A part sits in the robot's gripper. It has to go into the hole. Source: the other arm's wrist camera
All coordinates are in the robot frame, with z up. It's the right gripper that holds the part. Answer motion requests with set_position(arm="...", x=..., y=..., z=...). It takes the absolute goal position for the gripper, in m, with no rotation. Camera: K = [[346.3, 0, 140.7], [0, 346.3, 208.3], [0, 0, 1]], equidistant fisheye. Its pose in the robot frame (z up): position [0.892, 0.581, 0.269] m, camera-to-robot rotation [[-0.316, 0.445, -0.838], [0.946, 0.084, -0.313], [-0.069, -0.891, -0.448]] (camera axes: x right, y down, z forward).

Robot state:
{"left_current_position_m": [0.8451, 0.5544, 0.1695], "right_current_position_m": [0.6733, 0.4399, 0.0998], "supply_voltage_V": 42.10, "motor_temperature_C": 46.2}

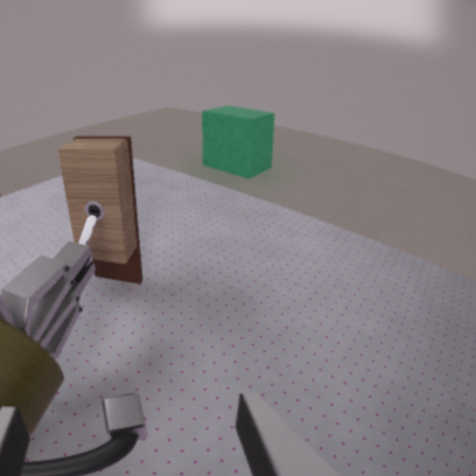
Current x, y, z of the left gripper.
[0.8451, 0.5544, 0.1695]
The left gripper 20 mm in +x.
set_position(arm="left", x=0.8651, y=0.5544, z=0.1695)
